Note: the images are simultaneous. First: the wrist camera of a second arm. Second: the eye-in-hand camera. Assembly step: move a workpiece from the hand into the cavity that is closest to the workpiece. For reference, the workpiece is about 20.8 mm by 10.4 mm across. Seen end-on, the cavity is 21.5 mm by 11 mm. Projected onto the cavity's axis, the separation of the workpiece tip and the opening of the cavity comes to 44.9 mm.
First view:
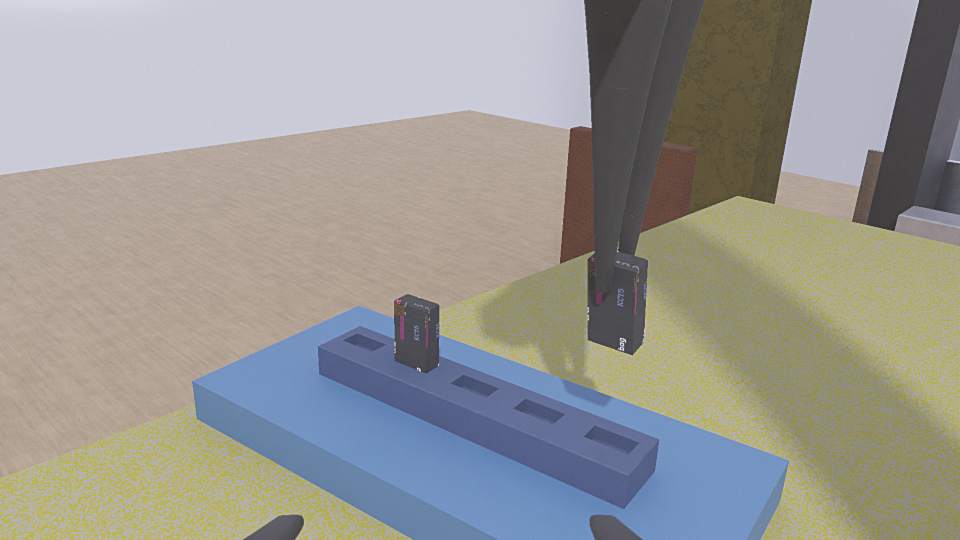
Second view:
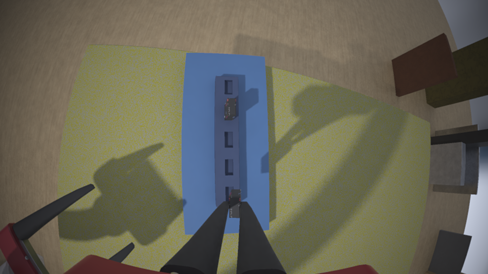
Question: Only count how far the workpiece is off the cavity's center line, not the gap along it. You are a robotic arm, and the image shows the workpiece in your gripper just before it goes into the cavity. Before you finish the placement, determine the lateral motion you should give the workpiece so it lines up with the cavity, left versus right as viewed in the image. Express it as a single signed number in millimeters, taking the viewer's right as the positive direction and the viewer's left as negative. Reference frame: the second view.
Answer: -2.1 mm
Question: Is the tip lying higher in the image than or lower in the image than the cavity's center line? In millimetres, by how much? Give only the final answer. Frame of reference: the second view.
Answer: Higher, 4.0 mm
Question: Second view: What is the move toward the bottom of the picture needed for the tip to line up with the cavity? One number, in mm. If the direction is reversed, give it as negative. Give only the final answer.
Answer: +4.0
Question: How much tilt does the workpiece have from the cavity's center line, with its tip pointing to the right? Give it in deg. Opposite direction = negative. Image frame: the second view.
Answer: +11
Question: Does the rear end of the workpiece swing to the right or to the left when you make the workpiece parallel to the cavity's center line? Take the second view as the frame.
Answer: Right
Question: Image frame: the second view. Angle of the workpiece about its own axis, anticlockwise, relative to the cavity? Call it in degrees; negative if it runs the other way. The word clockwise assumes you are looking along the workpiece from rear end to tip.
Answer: -1
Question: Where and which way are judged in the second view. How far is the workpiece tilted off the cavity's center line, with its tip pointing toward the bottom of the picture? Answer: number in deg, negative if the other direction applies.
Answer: -1
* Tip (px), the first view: [615, 343]
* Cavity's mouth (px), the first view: [611, 439]
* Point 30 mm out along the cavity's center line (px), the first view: [618, 379]
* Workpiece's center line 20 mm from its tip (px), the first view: [616, 303]
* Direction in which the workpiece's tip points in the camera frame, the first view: [0.07, 0.86, 0.51]
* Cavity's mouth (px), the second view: [229, 194]
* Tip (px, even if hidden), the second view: [236, 198]
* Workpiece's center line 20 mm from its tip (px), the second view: [235, 202]
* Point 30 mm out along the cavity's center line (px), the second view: [232, 199]
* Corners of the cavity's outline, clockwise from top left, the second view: [225, 186], [233, 186], [233, 202], [225, 202]
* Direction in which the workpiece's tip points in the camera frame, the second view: [0.00, 0.09, 1.00]
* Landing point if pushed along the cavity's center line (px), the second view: [231, 191]
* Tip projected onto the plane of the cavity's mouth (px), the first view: [605, 434]
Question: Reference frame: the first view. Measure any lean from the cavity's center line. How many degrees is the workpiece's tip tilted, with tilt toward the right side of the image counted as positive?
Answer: 4°
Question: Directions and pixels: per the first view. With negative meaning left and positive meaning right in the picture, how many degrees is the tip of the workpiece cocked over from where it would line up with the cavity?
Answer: 4°
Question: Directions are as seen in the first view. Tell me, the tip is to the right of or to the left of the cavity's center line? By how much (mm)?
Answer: Left, 2.8 mm
